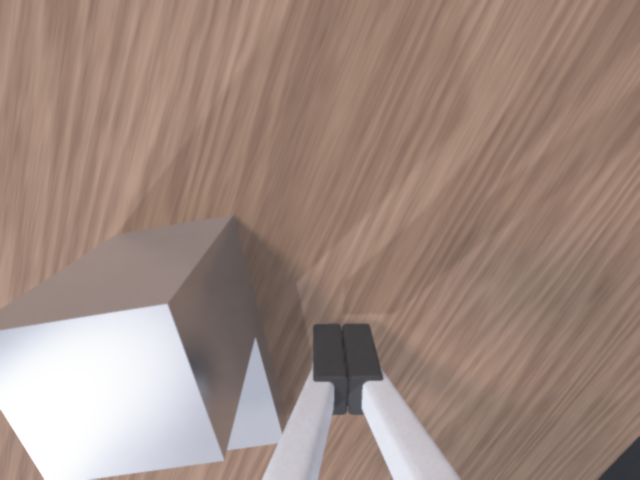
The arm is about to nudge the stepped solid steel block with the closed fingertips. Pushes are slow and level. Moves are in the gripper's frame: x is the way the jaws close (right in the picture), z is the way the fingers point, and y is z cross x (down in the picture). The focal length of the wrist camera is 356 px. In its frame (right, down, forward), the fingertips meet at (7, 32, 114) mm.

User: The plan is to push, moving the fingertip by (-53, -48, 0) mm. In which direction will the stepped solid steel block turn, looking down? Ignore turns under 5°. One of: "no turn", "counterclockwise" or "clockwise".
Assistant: counterclockwise

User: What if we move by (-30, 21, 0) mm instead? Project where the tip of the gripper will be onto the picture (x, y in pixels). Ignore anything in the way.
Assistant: (252, 392)
